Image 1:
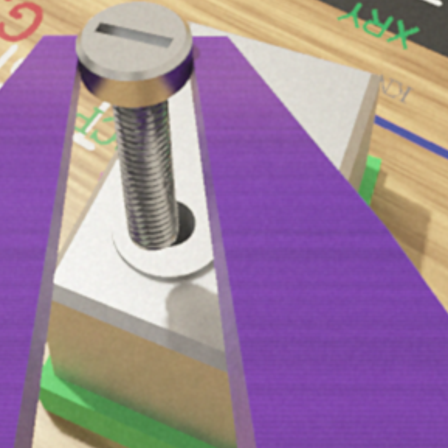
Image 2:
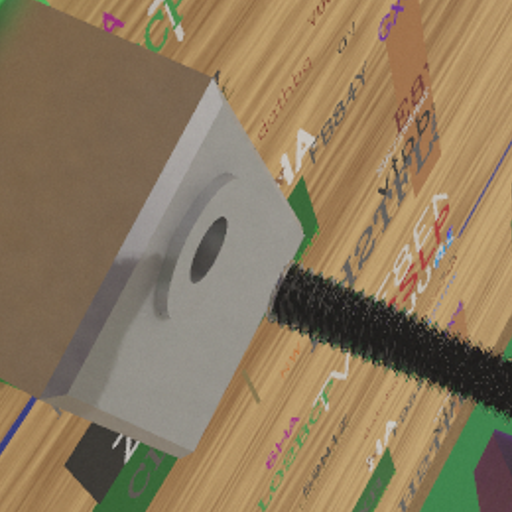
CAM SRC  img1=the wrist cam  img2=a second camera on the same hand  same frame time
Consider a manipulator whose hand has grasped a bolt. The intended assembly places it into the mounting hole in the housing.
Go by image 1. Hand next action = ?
Tilt the bolt's back end 5 degrees to the near side, pivoting on its tip. Shift the bolt 2.6 mm right and 9.5 mm to the far side. Then push it straight in.
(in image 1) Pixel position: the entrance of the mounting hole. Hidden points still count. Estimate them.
(169, 222)
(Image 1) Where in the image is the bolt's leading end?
(153, 230)
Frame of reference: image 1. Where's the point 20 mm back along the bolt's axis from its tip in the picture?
(144, 140)
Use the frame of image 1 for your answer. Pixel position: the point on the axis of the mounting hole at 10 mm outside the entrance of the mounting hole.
(167, 187)
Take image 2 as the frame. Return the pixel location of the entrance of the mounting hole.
(208, 250)
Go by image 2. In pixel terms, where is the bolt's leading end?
(278, 289)
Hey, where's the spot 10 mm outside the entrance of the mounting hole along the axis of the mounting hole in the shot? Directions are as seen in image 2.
(278, 284)
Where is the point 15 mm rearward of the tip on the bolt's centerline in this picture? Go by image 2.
(400, 341)
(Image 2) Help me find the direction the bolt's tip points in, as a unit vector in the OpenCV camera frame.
[-0.90, -0.35, 0.27]
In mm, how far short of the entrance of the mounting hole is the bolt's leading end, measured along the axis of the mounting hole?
12.7 mm
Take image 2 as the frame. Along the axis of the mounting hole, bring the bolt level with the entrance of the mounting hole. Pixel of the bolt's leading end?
(184, 243)
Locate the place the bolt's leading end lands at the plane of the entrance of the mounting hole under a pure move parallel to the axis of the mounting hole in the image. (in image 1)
(155, 275)
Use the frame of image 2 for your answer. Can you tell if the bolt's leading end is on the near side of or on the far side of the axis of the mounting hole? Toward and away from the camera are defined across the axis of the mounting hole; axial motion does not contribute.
Near side
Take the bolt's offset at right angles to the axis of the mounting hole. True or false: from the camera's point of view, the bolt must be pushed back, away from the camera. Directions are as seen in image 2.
True
